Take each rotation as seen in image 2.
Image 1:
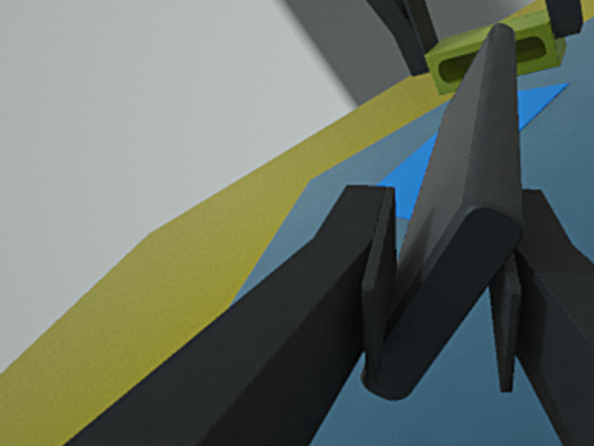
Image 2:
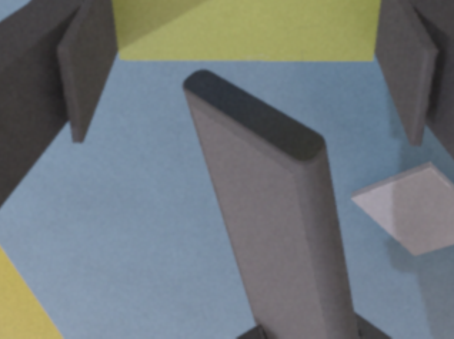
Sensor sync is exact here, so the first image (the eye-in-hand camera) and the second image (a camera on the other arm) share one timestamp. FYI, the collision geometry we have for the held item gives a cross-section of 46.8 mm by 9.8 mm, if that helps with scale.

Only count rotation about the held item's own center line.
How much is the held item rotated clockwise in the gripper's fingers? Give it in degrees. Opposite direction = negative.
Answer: -26
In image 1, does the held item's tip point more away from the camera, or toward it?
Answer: Away
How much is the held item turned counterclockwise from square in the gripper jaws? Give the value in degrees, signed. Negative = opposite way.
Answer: 26
